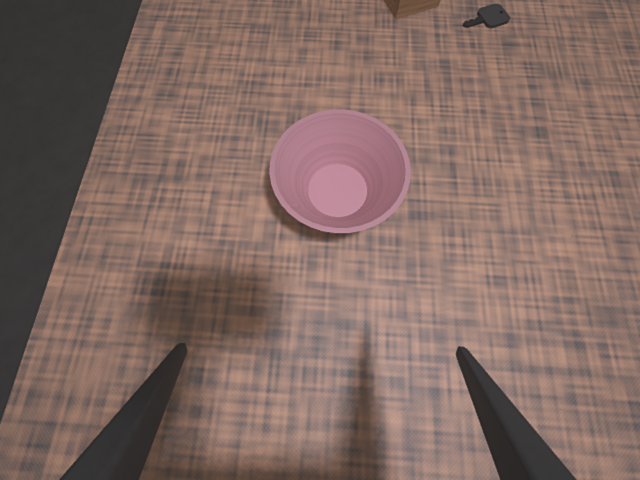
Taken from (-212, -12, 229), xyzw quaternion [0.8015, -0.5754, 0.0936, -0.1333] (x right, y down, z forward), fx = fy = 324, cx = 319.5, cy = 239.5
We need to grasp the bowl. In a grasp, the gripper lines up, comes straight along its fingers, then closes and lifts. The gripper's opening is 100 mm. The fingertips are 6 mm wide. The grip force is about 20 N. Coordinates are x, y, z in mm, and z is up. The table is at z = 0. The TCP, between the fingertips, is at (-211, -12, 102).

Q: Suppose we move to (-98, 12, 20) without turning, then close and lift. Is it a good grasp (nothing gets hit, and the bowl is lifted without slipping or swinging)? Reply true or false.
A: true

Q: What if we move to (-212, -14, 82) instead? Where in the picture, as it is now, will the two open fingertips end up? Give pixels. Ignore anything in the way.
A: (207, 349) and (441, 352)

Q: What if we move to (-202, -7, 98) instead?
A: (190, 318) and (445, 321)
